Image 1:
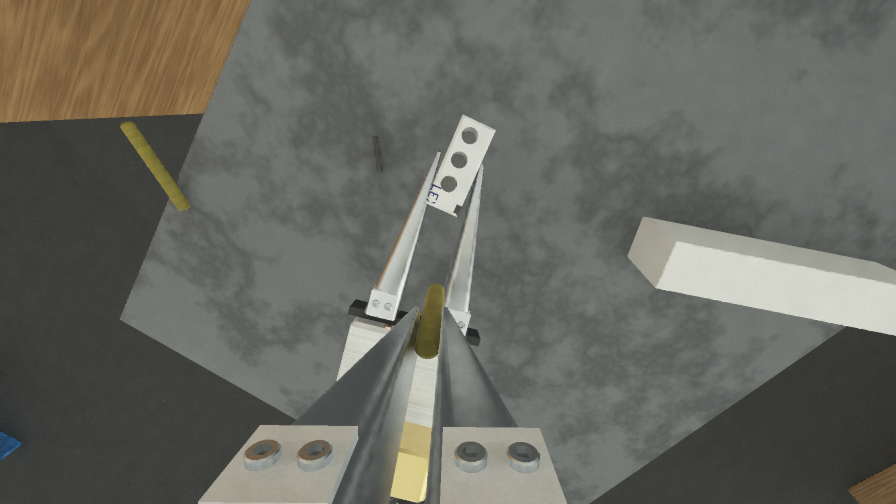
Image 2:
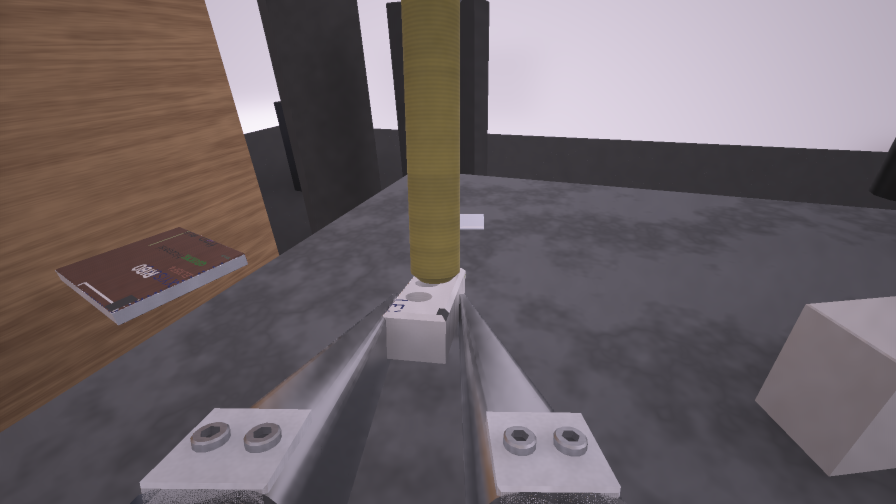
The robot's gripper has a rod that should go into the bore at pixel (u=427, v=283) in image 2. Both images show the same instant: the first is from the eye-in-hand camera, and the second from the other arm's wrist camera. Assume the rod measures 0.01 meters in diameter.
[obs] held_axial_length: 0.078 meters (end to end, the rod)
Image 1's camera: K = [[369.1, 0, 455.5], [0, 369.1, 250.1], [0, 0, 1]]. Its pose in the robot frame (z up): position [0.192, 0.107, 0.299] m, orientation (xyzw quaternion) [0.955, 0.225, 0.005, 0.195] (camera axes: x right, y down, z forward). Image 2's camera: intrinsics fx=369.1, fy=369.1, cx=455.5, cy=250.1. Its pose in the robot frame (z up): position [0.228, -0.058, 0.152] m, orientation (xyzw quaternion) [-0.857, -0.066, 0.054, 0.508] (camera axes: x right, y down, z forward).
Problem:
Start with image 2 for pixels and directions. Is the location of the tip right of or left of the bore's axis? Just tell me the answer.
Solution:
Right
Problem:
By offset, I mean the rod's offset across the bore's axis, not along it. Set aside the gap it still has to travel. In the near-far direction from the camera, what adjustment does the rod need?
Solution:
Move it farther from the camera.
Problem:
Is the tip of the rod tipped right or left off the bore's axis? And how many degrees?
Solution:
Right, 1.1°
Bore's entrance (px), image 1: [459, 160]
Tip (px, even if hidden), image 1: [436, 290]
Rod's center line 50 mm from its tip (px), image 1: [431, 321]
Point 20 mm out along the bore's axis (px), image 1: [460, 157]
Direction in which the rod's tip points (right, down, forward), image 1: [-0.01, -0.17, 0.99]
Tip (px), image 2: [435, 278]
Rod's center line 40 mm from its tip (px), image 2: [431, 63]
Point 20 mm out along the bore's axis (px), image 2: [427, 237]
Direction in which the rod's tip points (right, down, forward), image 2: [0.00, 0.96, 0.26]
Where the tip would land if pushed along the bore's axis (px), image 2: [435, 398]
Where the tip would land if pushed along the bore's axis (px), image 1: [437, 279]
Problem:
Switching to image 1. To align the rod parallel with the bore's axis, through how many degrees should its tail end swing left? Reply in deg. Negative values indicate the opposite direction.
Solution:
-1.3
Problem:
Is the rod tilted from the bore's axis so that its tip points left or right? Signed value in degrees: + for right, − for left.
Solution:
1.3
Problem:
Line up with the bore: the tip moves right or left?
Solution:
Right
